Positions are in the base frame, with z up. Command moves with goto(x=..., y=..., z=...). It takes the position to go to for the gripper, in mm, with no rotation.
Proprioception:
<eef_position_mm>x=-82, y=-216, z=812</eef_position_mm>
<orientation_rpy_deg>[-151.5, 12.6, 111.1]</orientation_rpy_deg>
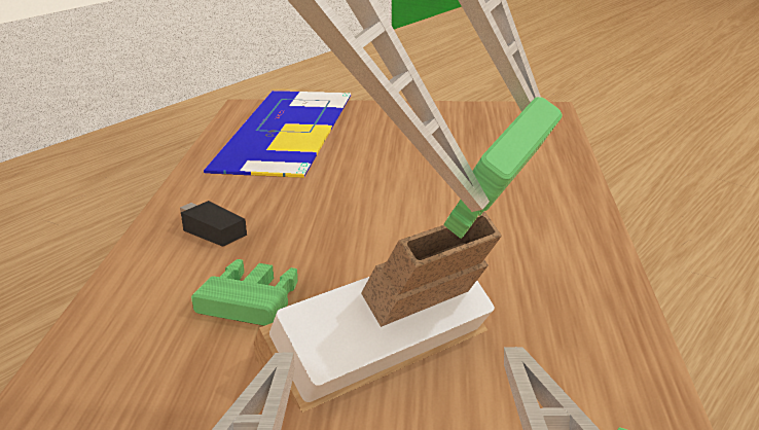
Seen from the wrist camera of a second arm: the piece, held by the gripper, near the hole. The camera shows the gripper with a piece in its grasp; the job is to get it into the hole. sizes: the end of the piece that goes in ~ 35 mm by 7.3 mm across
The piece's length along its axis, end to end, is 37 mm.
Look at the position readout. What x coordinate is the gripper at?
-82 mm
